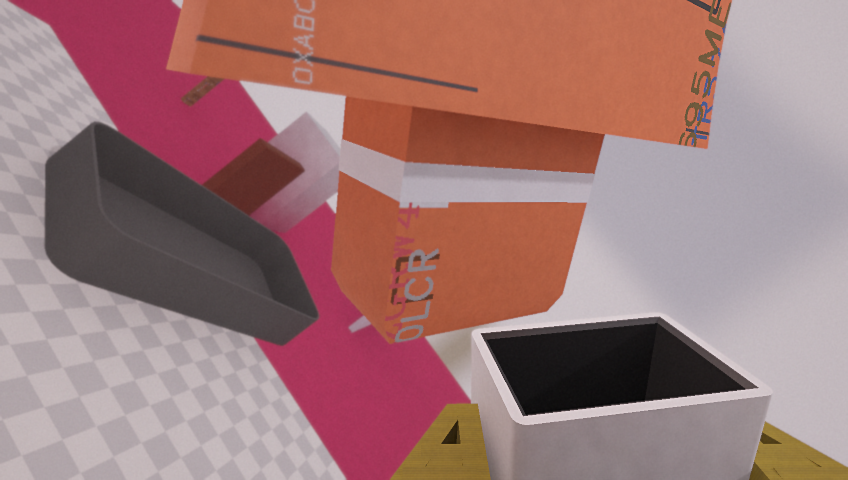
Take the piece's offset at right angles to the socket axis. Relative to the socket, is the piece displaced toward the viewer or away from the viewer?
Toward the viewer
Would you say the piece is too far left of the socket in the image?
Yes
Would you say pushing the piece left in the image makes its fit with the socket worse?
Yes
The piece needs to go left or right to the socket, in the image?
Right
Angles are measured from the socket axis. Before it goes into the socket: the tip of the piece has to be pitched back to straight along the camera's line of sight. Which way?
Away from the lens
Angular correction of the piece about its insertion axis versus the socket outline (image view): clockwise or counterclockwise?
clockwise
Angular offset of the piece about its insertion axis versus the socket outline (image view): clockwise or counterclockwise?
counterclockwise
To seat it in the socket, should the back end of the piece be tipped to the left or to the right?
left
